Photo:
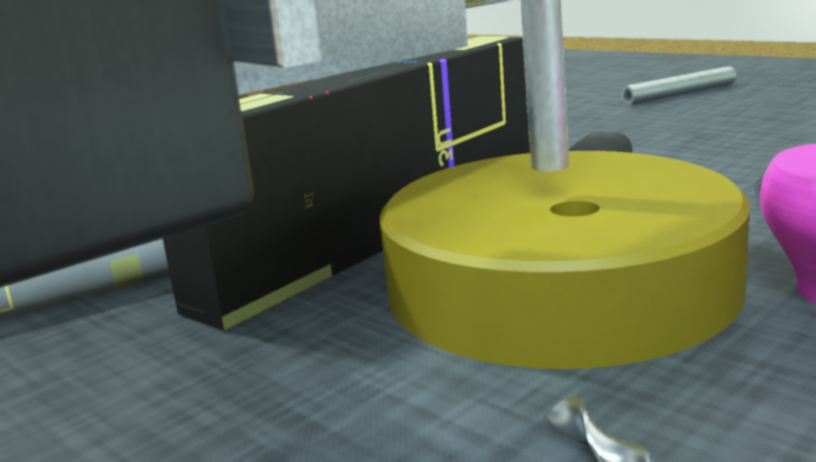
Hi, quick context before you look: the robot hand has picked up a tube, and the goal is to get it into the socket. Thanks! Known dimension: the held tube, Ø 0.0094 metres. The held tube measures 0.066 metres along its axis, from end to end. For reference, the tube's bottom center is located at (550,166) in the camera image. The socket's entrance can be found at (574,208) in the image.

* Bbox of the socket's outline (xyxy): [550, 200, 599, 216]
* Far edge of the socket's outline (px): (574,200)
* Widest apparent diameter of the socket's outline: 50 px
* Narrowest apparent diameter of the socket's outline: 16 px
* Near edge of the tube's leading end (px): (550,171)
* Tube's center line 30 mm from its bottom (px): (543,44)
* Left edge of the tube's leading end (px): (531,167)
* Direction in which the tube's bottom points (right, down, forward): [0.11, 0.94, 0.31]

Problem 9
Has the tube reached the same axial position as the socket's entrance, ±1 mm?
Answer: No
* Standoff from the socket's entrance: 8.6 mm
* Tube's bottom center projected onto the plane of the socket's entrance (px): (551,199)

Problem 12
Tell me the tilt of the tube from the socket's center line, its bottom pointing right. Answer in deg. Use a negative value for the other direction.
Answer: 1

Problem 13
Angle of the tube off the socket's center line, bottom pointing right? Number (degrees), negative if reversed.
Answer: 1

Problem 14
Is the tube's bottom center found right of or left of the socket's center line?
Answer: Left

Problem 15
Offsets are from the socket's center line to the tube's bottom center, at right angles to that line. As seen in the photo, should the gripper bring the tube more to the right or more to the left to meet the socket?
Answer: It should bring it more to the right.

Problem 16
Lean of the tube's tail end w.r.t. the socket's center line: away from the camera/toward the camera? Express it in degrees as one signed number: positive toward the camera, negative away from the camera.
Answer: -1

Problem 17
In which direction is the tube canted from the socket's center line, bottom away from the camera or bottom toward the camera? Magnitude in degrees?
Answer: Toward, 1°

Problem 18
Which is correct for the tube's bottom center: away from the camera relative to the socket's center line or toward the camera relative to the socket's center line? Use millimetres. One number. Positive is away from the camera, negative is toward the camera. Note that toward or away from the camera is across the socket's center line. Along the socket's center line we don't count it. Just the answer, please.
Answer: 8.1

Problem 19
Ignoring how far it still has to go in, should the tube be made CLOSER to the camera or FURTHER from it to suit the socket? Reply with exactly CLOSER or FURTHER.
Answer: CLOSER
